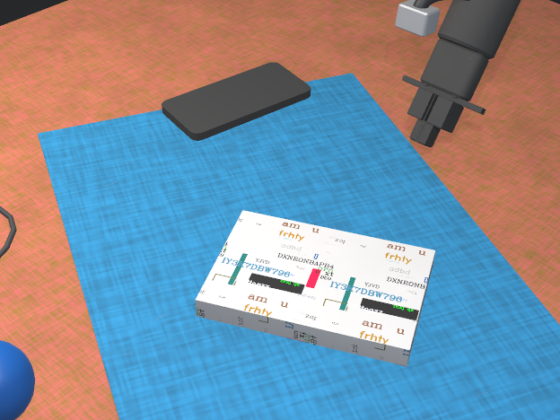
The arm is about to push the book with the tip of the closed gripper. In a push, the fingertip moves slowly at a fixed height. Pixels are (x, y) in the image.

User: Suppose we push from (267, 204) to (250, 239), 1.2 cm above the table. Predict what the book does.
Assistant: It slides, and turns counterclockwise by about 15° (seen from above).
